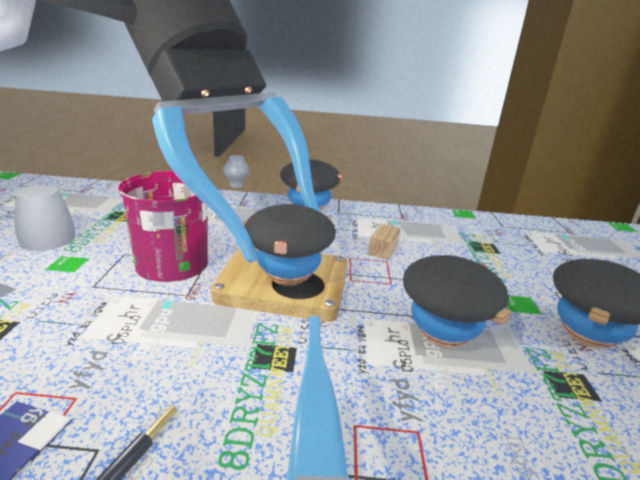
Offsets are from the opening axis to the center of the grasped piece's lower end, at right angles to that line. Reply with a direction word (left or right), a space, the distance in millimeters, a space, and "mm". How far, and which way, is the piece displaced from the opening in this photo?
left 7 mm

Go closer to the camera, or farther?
Closer.

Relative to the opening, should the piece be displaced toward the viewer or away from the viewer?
Toward the viewer

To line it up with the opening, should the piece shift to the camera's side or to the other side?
the camera's side
